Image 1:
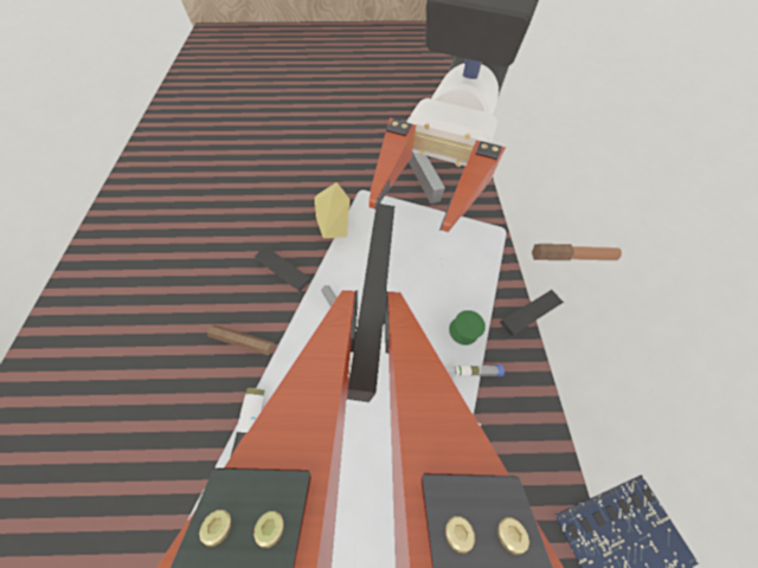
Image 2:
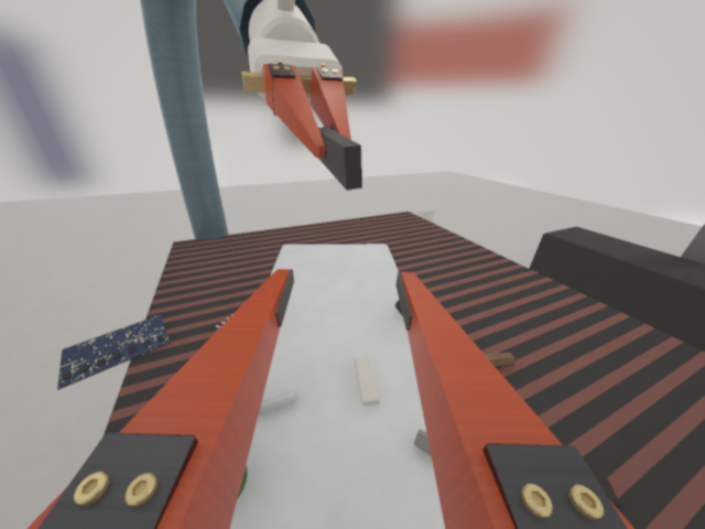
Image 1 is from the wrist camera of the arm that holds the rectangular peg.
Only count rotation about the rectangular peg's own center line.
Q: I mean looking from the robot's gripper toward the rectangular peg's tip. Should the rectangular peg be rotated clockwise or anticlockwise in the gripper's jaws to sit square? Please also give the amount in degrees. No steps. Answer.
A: 6 deg anticlockwise
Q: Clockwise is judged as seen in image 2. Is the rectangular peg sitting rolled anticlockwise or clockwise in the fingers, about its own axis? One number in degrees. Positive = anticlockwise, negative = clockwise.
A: 6
